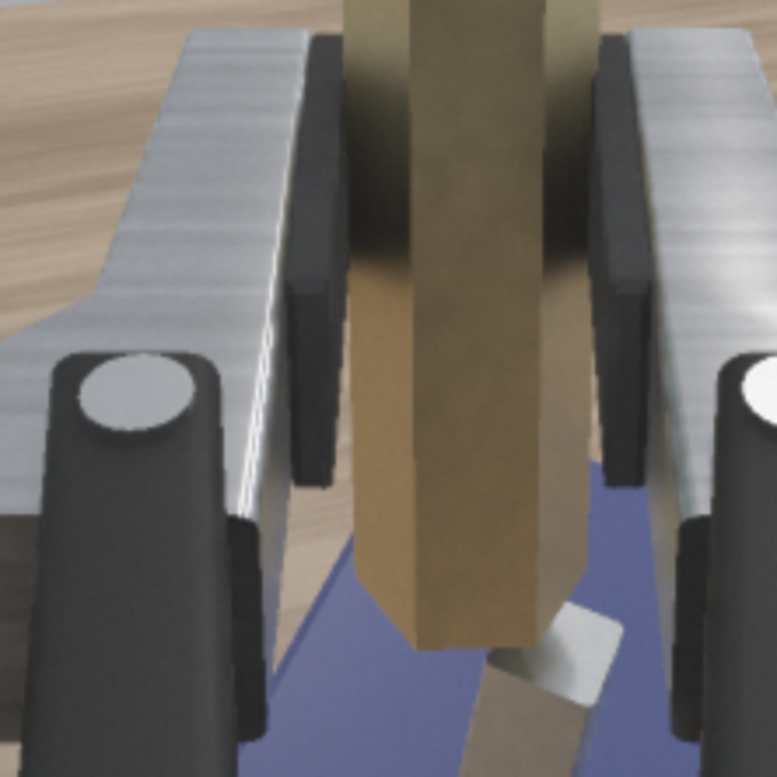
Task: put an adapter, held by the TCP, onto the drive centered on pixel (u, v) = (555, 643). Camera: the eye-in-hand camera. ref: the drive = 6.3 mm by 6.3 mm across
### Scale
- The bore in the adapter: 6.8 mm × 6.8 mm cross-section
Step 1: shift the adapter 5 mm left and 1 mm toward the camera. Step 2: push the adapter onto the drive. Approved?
No. That move goes the wrong way. Tilt the adapter's top 10° right, pivoting on its bottom. Turn it 8° counterclockwise, as seen from its top. Shift the adapter 5 mm right and 1 mm toward the camera. Then slide it straight on.
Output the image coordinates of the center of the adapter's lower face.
(471, 576)
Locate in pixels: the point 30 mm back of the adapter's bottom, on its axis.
(471, 116)
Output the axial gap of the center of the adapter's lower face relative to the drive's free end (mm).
2 mm
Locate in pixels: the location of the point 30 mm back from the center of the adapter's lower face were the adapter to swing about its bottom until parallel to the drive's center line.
(571, 142)
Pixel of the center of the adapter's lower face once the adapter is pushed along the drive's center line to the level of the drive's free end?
(465, 602)
